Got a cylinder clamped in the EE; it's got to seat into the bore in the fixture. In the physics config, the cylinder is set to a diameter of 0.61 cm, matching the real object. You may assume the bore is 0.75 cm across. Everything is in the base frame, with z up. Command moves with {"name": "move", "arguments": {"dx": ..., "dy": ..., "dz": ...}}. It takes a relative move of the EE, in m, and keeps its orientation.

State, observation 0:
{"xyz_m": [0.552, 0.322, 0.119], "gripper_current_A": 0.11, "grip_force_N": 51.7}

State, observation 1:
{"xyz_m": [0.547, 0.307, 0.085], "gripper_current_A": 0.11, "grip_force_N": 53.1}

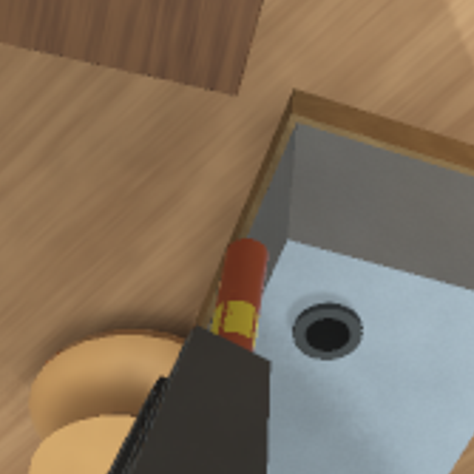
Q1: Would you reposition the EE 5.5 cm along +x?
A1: {"name": "move", "arguments": {"dx": 0.055, "dy": 0.000, "dz": 0.000}}
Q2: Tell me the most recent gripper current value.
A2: 0.11 A
